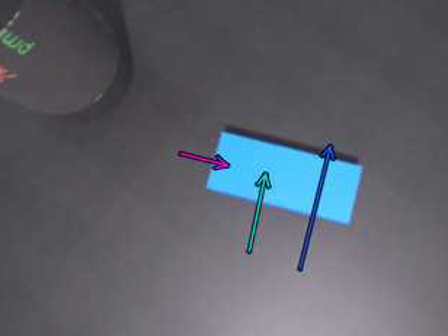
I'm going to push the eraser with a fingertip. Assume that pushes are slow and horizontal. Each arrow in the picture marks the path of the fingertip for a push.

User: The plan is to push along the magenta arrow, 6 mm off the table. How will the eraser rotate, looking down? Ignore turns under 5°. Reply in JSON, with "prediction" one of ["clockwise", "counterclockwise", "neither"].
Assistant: {"prediction": "neither"}
